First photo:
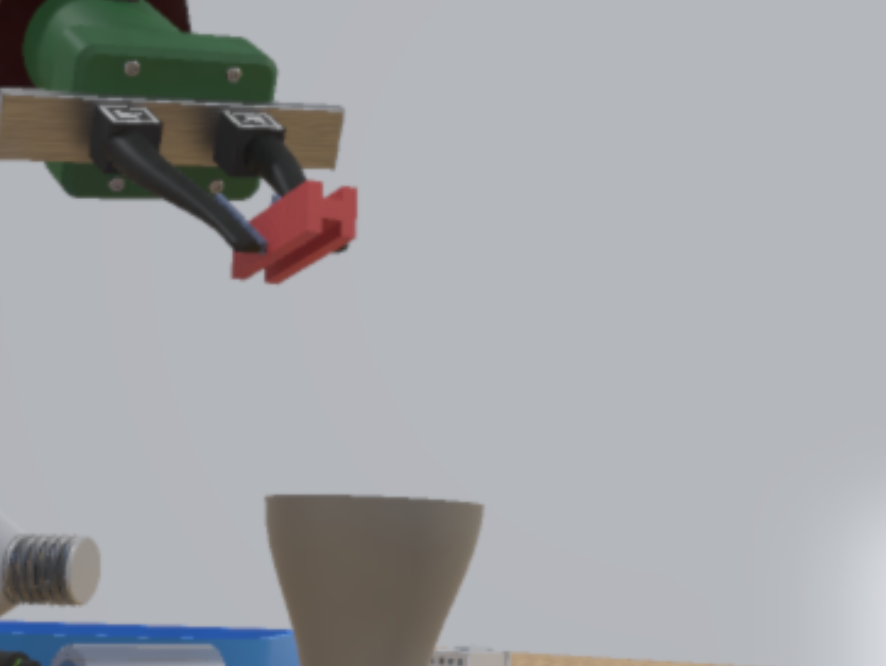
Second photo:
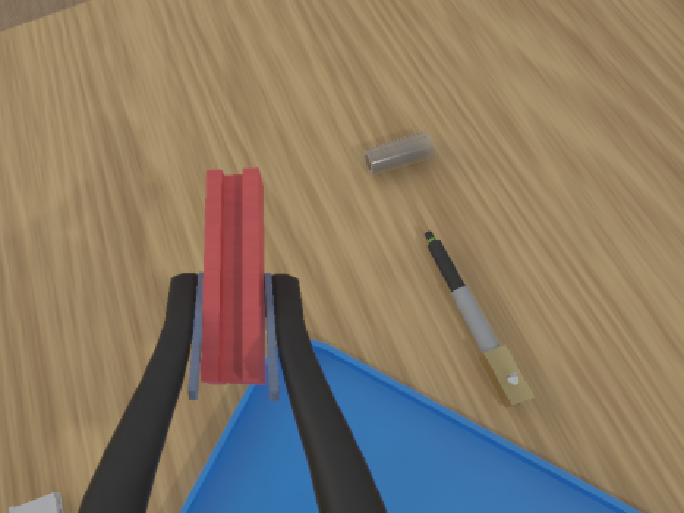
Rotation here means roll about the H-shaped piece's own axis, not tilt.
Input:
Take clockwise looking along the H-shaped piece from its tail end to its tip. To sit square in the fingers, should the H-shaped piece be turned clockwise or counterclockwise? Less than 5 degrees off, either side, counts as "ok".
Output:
Clockwise
